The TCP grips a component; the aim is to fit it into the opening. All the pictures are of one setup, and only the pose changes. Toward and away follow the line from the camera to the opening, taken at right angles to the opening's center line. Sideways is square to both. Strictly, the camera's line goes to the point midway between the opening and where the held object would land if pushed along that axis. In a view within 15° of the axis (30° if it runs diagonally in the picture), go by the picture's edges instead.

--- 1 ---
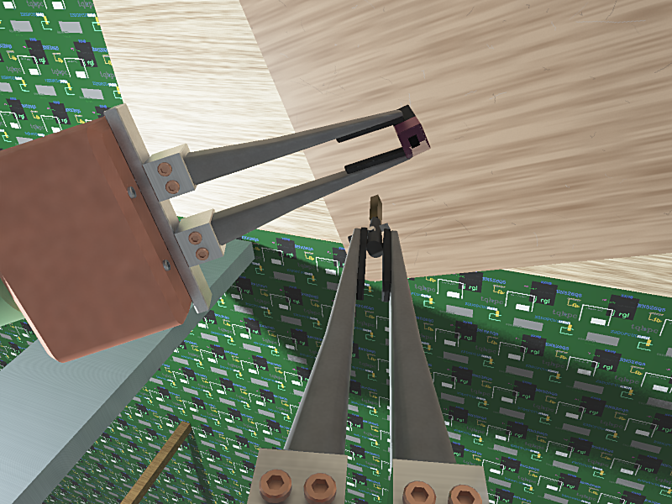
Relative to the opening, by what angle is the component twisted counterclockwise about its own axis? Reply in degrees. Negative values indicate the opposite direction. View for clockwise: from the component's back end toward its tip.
-2
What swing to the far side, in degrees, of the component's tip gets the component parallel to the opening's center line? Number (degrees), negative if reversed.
7
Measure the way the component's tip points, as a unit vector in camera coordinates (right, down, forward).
[0.08, -0.56, 0.82]

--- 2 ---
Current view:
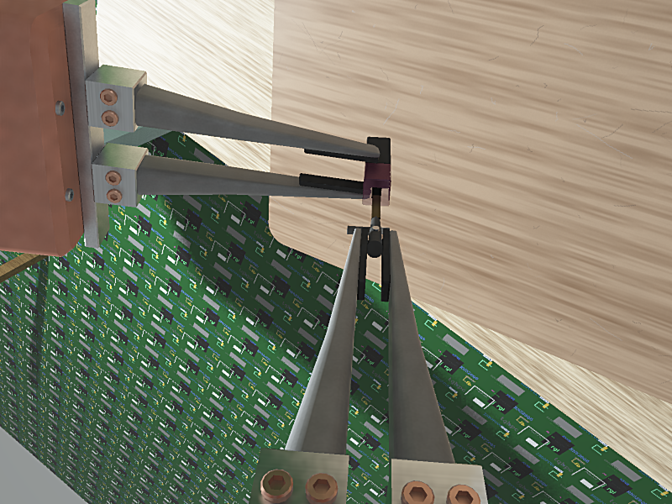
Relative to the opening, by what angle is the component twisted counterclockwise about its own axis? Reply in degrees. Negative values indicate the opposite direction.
0
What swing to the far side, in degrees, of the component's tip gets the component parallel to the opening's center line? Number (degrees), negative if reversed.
0
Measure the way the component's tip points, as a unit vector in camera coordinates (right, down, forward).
[0.08, -0.56, 0.82]

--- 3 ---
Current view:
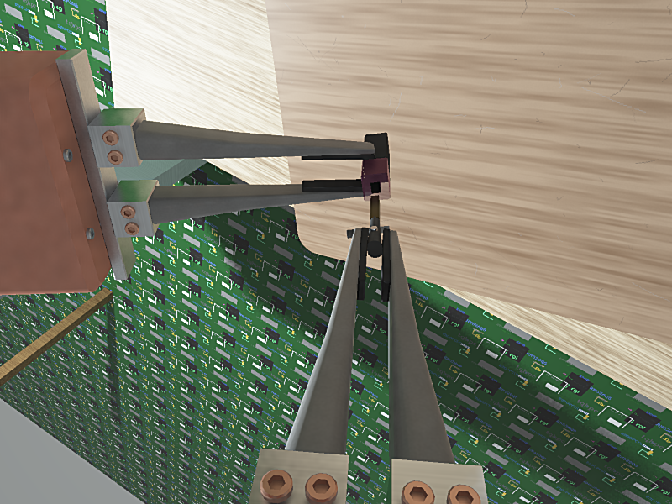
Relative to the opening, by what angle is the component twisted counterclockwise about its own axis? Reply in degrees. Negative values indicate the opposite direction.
0
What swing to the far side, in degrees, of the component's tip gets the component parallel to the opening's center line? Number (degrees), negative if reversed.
0
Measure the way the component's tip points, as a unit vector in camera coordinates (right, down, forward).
[0.07, -0.56, 0.83]

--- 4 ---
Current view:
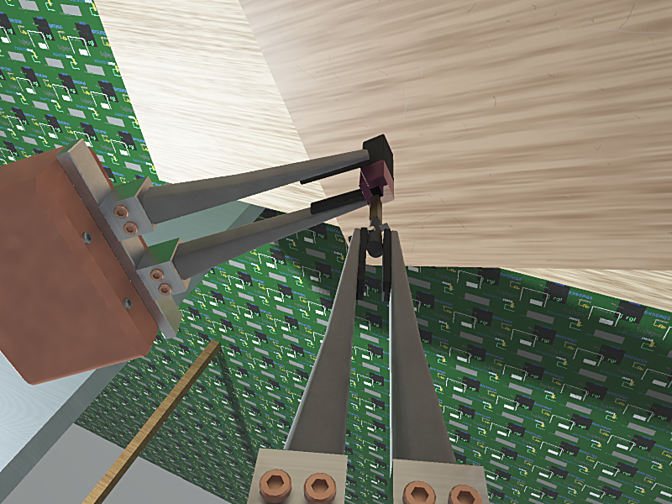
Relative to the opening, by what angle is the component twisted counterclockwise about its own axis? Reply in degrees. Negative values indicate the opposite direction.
0
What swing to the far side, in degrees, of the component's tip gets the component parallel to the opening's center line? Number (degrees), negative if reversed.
0
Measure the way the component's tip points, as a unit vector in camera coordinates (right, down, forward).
[0.08, -0.56, 0.82]

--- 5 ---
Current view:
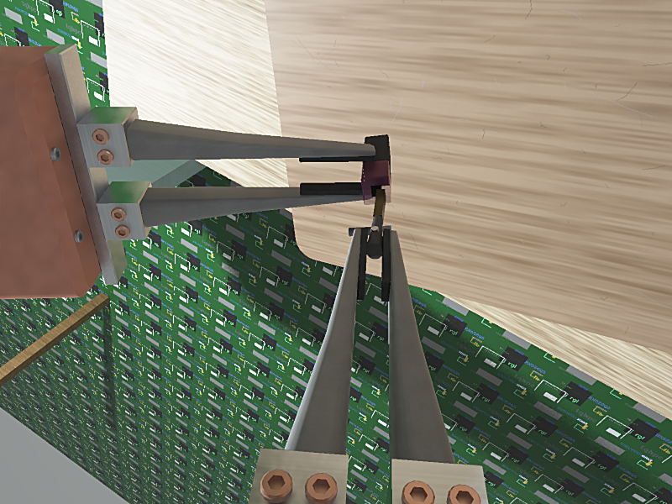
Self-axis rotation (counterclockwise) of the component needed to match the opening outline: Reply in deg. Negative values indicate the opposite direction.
0
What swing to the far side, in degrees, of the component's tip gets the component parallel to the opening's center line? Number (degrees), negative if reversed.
7
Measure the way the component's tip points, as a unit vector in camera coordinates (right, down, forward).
[0.13, -0.65, 0.75]

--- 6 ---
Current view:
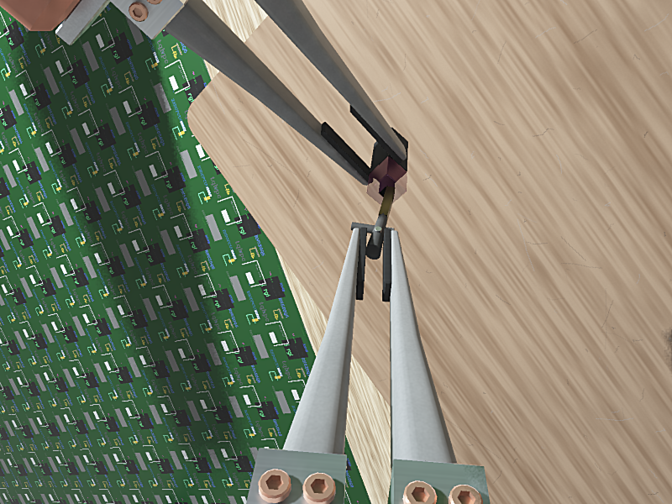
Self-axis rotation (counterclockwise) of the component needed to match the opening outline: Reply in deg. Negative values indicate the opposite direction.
-39
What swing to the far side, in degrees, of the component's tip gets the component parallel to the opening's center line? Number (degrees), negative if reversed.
7
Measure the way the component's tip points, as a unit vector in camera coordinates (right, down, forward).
[0.24, -0.68, 0.70]

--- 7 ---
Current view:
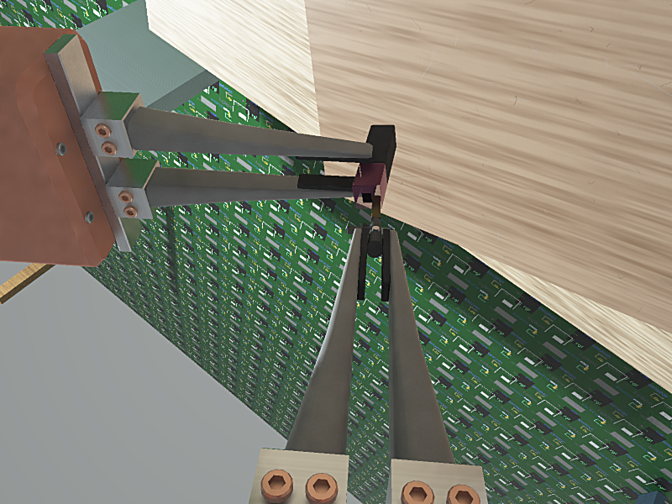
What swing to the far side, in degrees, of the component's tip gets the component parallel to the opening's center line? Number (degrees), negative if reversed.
-13
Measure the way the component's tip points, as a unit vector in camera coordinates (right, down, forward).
[0.08, -0.56, 0.82]

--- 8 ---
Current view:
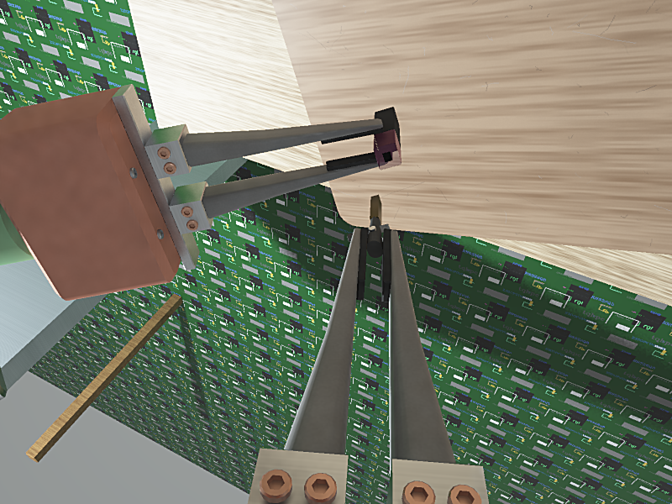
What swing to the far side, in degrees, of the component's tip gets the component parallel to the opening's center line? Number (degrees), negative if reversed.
-3
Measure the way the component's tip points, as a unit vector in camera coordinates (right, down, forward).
[0.08, -0.56, 0.82]
